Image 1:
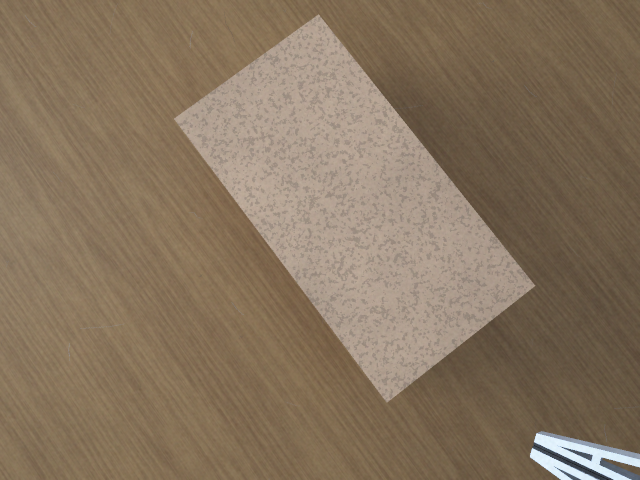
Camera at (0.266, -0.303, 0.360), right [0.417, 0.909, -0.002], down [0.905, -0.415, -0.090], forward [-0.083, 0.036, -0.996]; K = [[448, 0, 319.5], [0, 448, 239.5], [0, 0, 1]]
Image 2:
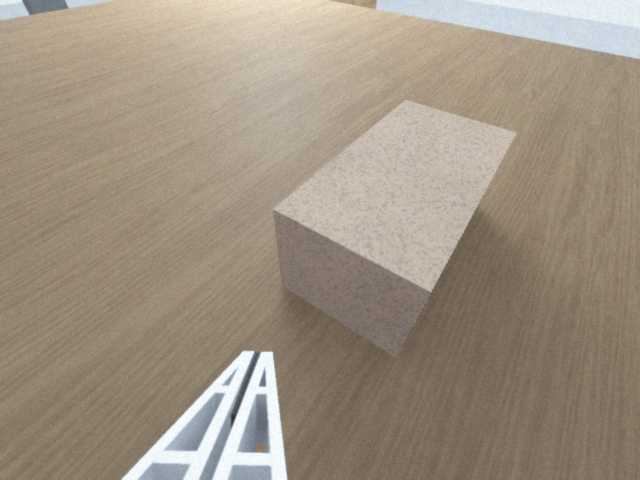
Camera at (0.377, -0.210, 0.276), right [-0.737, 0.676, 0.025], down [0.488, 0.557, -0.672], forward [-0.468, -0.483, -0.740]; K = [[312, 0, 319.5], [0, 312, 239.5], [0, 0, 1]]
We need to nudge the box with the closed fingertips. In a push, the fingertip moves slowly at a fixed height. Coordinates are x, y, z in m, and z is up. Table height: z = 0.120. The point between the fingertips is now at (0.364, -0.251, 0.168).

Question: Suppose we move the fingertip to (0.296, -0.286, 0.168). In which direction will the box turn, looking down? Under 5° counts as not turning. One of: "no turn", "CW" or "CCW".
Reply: CW

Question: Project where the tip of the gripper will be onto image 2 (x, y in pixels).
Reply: (329, 220)

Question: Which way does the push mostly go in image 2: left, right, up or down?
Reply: up

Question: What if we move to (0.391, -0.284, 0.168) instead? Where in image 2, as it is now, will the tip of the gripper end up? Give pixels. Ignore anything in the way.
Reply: (137, 349)

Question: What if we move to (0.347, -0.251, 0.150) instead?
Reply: (298, 355)
